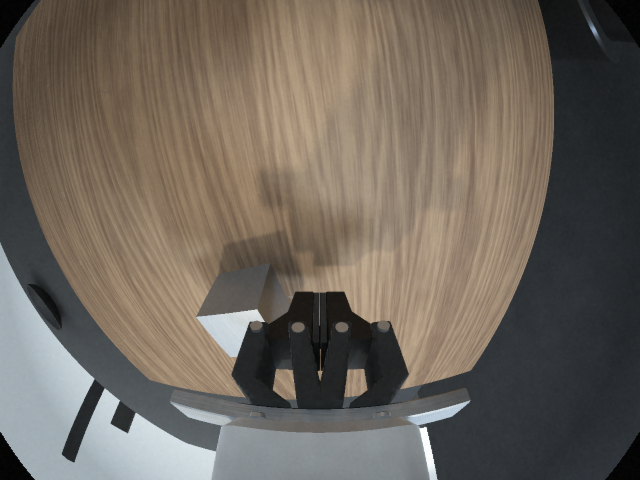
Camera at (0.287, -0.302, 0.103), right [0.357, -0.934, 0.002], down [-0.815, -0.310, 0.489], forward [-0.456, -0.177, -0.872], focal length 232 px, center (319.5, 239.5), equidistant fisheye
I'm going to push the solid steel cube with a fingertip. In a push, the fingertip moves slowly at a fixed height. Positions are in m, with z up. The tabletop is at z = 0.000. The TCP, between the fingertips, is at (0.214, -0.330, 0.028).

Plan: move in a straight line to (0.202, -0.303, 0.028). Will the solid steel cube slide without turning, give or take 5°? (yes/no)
no

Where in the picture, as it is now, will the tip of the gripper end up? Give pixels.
(256, 309)

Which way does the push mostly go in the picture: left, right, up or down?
left

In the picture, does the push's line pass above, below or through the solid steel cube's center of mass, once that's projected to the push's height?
Above it
